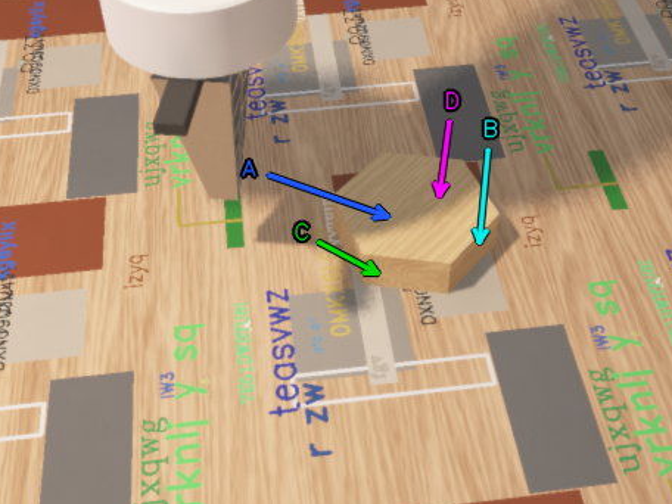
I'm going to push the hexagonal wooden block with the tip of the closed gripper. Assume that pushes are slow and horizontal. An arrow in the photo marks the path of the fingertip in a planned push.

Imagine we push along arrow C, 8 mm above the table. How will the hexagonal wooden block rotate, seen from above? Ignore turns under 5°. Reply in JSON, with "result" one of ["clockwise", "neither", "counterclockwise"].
{"result": "counterclockwise"}
